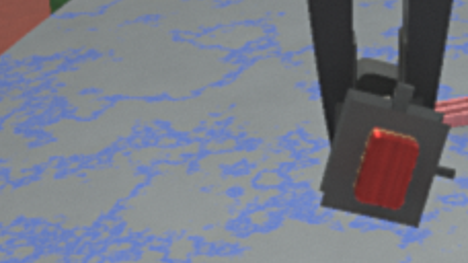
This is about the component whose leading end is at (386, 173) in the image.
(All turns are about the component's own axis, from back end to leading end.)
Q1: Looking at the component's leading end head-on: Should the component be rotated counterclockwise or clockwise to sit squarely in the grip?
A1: Counterclockwise

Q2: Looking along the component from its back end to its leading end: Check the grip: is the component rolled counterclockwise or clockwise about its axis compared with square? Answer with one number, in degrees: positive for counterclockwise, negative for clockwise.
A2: 18

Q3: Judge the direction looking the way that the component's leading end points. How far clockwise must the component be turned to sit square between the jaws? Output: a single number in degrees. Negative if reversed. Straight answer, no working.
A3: 18

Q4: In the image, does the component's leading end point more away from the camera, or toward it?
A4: Toward
